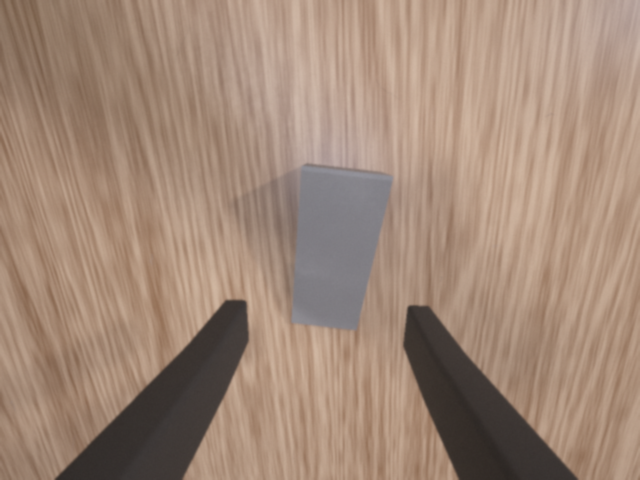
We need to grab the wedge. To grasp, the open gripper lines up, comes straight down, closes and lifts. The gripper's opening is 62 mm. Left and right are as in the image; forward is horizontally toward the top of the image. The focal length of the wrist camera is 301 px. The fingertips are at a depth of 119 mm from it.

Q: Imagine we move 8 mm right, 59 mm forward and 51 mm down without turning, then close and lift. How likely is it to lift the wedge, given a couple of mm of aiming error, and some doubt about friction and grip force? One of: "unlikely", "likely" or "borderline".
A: likely
